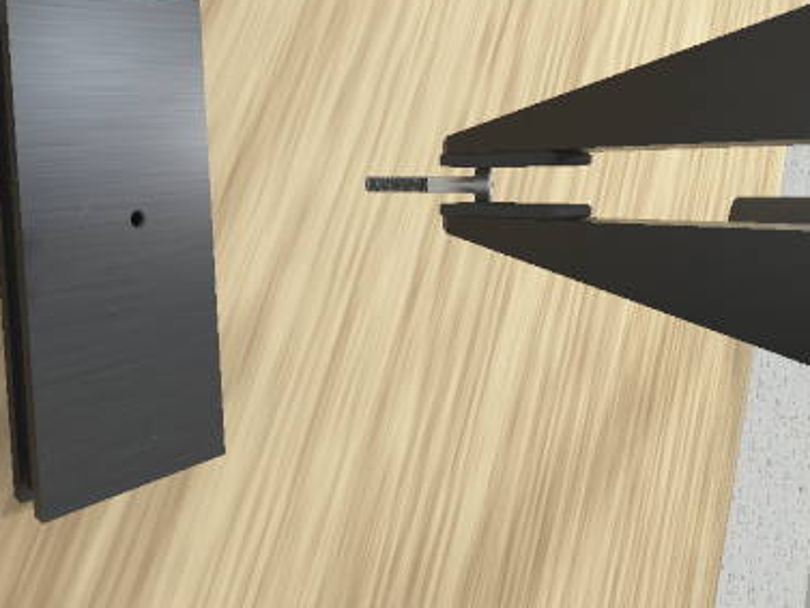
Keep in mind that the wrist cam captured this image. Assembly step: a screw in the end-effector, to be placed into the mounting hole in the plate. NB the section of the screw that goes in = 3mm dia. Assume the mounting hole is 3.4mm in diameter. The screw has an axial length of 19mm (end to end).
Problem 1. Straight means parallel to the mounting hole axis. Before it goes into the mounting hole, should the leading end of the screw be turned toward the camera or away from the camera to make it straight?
away

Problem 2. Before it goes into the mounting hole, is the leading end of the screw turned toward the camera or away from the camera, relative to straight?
toward

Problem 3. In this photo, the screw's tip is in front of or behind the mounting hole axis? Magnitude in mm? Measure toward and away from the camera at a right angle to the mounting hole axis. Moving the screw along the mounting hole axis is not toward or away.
3.2 mm behind

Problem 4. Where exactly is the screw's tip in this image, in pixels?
(366, 184)

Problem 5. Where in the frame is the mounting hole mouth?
(138, 219)

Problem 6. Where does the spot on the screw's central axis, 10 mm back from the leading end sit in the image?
(429, 184)

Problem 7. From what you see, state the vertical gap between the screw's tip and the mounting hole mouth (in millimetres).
65.3

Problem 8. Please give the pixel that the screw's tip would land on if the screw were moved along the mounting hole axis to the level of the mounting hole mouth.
(149, 184)
